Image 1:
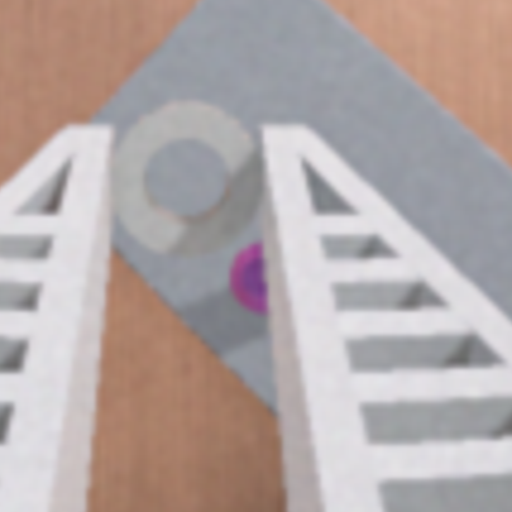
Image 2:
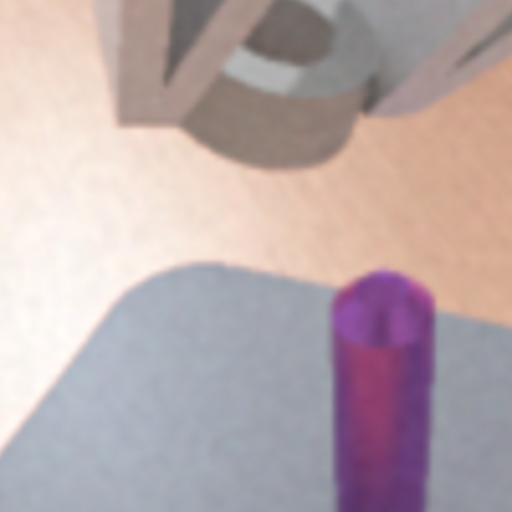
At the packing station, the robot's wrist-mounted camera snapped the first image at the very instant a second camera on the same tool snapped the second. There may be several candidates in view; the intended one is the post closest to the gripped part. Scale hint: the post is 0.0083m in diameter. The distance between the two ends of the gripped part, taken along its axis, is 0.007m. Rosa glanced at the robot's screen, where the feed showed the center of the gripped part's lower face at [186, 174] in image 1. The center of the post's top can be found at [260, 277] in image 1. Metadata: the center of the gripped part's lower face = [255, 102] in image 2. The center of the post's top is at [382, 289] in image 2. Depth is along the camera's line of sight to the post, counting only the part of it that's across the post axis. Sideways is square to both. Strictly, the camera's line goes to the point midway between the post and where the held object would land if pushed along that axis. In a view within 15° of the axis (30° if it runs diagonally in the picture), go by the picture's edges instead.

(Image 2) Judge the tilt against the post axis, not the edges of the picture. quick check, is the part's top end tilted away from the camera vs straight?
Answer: no

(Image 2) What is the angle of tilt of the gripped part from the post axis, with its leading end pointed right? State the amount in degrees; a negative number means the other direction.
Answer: -20

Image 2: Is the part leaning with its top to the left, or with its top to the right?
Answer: Top to the right

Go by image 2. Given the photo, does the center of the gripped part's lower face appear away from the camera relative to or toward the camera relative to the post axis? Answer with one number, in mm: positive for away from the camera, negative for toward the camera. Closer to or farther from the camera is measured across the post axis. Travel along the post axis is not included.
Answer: 8

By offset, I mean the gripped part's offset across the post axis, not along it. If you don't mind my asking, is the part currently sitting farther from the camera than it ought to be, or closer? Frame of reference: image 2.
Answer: farther
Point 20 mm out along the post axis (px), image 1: [211, 274]
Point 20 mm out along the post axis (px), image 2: [371, 58]
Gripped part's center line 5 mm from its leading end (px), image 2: [271, 50]
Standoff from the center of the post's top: 12 mm
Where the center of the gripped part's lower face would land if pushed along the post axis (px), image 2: [270, 227]
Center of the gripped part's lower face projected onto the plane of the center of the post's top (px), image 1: [217, 184]

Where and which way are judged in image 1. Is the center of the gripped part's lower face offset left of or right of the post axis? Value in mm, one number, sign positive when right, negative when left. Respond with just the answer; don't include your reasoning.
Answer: -5

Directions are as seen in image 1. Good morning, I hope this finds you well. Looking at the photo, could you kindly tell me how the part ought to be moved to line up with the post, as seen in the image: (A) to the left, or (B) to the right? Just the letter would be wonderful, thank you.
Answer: B
